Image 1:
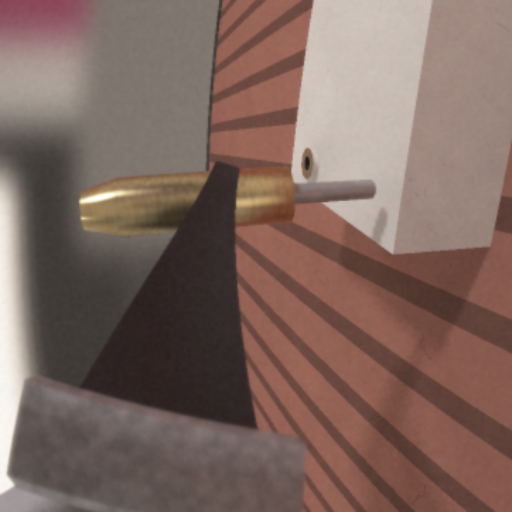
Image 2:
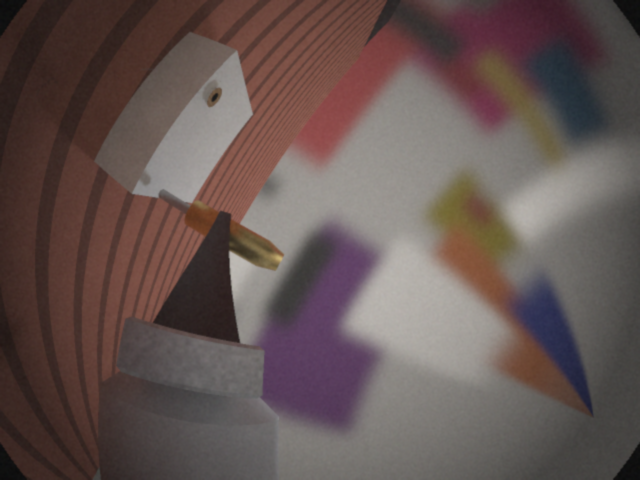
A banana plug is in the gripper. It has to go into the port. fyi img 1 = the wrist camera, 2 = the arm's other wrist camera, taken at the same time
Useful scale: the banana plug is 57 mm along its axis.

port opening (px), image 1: (307, 163)
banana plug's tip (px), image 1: (373, 188)
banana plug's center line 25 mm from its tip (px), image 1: (252, 196)
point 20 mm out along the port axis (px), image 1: (239, 161)
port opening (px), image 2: (214, 97)
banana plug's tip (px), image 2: (160, 192)
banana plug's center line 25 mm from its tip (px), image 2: (206, 221)
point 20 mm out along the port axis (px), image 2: (253, 119)
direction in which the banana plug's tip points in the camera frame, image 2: [-0.87, -0.48, -0.10]
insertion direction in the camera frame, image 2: [-0.82, -0.54, -0.18]
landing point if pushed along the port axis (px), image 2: (157, 190)
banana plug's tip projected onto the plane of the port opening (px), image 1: (382, 189)
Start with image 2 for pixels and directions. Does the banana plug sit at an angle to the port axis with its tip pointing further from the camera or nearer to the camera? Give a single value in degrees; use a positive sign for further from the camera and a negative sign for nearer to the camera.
5
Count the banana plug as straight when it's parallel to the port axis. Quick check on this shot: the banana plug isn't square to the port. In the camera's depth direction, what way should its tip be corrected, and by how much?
Toward the camera, 5°
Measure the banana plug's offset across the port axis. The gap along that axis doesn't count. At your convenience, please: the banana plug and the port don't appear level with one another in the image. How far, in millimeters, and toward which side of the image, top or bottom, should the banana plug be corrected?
Toward the top, 44 mm
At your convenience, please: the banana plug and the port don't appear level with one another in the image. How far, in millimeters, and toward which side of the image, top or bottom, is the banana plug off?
Toward the bottom, 44 mm
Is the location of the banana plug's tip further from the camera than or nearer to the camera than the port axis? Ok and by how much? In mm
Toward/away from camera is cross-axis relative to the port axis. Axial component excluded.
further, 2 mm
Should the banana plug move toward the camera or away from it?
toward
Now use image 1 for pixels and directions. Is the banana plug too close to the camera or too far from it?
Too close
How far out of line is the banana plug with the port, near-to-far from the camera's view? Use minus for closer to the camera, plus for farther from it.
-43 mm
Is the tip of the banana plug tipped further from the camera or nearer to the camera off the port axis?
nearer
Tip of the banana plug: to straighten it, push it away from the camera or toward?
Away
